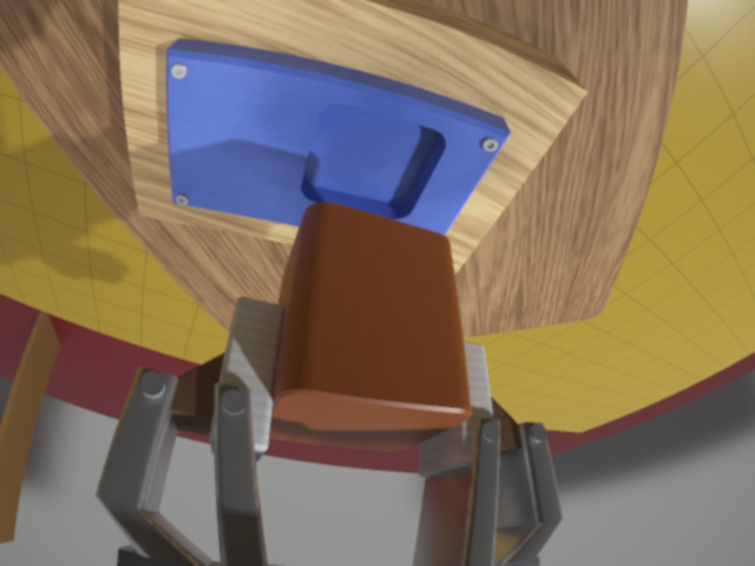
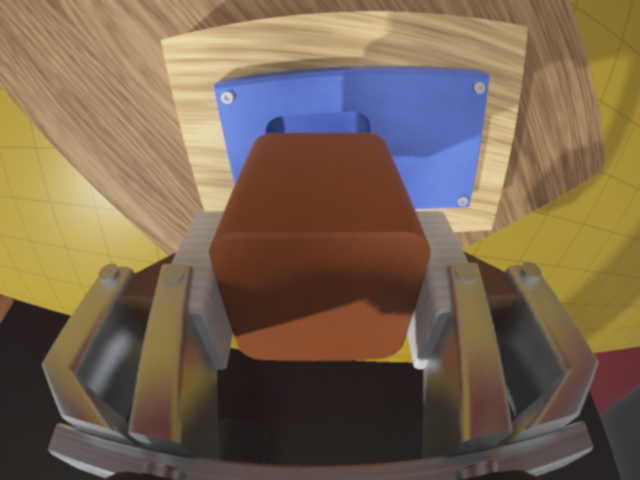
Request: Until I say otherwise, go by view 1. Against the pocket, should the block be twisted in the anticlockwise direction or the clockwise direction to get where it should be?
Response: anticlockwise
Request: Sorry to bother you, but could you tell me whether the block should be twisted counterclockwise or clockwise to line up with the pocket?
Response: Counterclockwise
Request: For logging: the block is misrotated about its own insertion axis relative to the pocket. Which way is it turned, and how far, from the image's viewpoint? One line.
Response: clockwise 4 degrees
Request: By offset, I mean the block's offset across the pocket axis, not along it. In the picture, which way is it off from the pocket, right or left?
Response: left
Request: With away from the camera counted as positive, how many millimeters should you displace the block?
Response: -6 mm
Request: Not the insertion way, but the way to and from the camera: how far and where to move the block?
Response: 6 mm closer to the camera
